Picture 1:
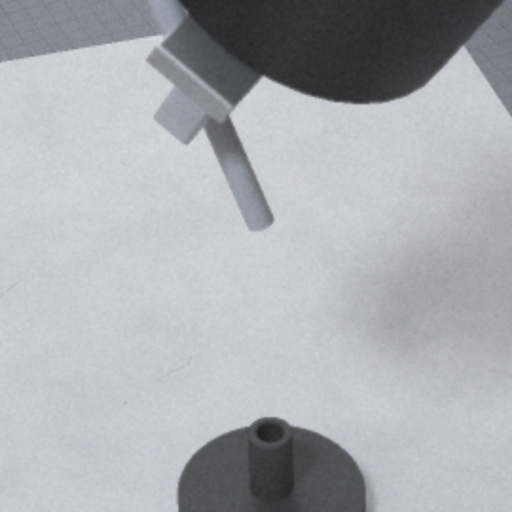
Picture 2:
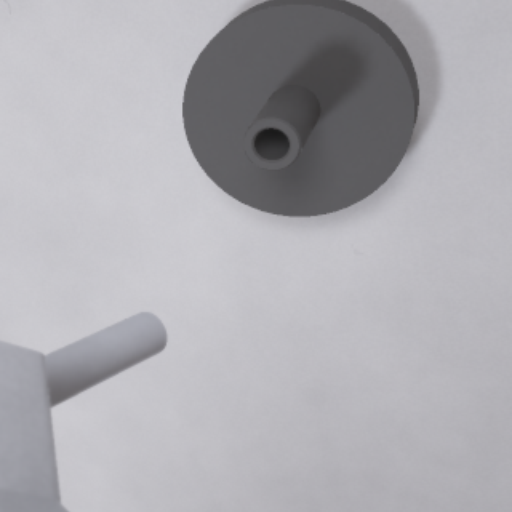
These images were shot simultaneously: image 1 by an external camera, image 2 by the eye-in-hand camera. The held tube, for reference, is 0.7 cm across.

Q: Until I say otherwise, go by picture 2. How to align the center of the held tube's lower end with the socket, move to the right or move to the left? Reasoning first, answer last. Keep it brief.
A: Tip at [149, 332], socket at [271, 145]
Gap along the axis ≈ 75.1 mm
Pushed straight in, it lands at [264, 149]
Its miss has a component of 5.5 px to the left
Scale that way ≈ 4.65 px/mm
Offset = 5.5 / 4.65 = 1.2 mm
Final answer: Right
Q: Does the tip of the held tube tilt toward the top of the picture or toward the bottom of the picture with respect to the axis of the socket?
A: Down
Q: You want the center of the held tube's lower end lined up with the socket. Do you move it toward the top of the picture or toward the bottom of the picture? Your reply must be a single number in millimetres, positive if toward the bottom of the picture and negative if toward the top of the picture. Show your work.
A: Tip at [149, 332], socket at [271, 145]
Gap along the axis ≈ 75.1 mm
Pushed straight in, it lands at [264, 149]
Its miss has a component of 5.2 px toward the bottom of the picture
Scale that way ≈ 4.19 px/mm
Offset = 5.2 / 4.19 = 1.2 mm
Final answer: -1.2
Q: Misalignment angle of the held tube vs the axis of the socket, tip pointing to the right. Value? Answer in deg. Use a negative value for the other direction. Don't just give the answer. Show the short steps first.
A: Tip at [149, 332]
20 mm back along its center line: [61, 374]
If it were straight, that would be at [100, 410]
The difference has a component of 45.9 px to the left
At about 6.92 px/mm, that's 45.9 / 6.92 = 6.6 mm
Its rear end leans asin(6.6 / 20) = 19° that way, so its tip points to the right
Final answer: 19
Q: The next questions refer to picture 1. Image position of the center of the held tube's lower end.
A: [261, 223]
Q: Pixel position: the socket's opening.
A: [270, 431]
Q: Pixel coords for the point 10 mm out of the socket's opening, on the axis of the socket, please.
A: [269, 405]
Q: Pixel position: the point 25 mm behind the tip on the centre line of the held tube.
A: [224, 140]
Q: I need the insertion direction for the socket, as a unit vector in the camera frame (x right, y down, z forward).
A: [0.07, 0.76, 0.64]
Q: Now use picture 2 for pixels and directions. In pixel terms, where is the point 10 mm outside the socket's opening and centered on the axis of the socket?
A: [260, 163]
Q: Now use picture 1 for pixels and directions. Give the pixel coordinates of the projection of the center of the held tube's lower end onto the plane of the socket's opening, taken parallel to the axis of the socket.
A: [266, 435]
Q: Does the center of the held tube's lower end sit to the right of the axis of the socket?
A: No
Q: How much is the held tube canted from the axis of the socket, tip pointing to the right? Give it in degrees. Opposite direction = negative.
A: 20
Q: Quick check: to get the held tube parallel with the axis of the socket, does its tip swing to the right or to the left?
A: Left
